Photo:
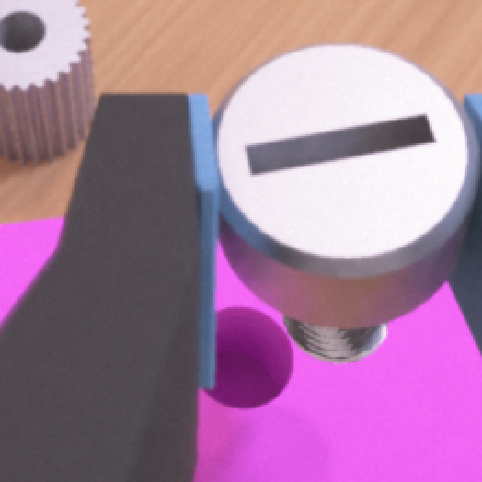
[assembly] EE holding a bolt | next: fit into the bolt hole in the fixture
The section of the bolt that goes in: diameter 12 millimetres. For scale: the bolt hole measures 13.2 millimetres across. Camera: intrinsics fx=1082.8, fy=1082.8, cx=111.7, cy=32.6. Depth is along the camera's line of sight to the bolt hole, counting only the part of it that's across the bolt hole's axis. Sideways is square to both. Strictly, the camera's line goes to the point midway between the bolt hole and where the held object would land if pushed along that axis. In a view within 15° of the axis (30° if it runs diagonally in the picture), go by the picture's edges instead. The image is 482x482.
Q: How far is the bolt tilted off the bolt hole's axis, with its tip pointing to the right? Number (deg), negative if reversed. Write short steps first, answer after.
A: Tip at x=334, y=313
30 mm back along its center line: x=338, y=184
If it were straight, that would be at x=381, y=187
The difference has a component of 42.9 px to the left
At about 11.64 px/mm, that's 42.9 / 11.64 = 3.7 mm
Its upper end leans asin(3.7 / 30) = 7° that way, so its tip points to the right
Answer: 7
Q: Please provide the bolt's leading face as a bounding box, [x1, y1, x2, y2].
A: [282, 265, 387, 364]
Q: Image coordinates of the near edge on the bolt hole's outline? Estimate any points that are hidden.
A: x=226, y=405
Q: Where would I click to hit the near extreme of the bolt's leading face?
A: x=322, y=362
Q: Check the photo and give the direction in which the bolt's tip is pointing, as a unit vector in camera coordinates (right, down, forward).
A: [0.15, 0.59, 0.79]
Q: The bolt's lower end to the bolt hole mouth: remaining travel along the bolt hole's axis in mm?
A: 19.4 mm
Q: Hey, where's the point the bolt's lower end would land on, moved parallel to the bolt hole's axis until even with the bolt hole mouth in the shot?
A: x=313, y=371
